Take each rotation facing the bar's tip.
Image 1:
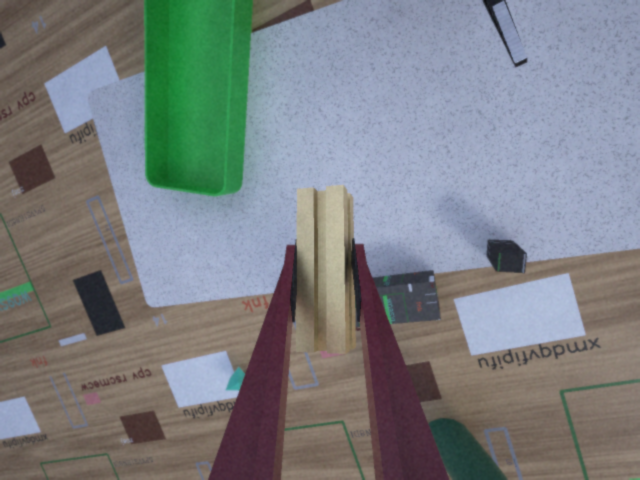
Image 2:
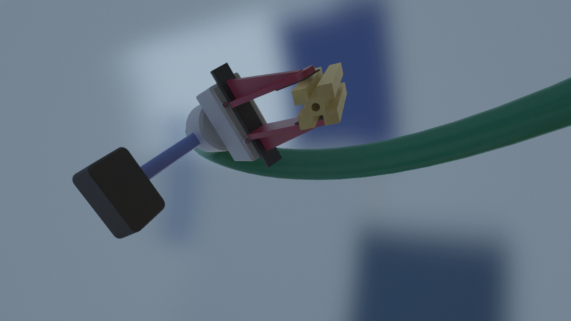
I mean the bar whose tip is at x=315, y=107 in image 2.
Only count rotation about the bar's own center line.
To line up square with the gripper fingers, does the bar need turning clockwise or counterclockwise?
counterclockwise
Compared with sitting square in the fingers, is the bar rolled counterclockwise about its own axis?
no
